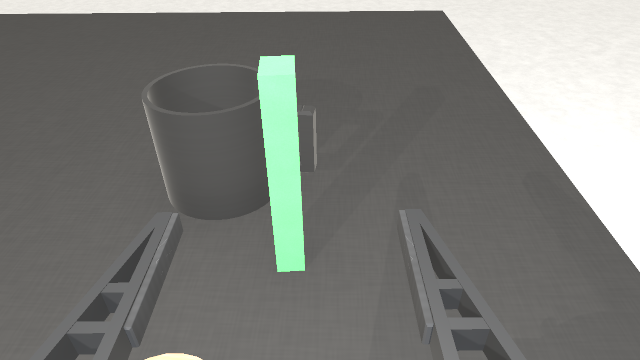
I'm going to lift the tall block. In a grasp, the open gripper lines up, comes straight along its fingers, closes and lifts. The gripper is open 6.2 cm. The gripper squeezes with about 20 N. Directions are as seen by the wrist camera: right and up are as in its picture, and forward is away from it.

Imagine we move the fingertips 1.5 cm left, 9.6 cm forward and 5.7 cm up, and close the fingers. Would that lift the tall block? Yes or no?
Yes

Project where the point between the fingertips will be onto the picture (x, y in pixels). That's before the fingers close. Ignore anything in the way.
(272, 90)

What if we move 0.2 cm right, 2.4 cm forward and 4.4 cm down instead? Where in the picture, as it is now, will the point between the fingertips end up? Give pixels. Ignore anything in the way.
(299, 342)

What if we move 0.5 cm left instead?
(272, 219)

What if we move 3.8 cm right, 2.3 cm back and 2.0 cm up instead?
(444, 143)

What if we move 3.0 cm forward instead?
(295, 213)

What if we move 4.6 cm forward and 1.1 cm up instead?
(297, 180)

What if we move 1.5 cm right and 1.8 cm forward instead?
(339, 215)

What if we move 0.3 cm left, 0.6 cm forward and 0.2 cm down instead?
(282, 225)

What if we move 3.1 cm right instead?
(397, 219)
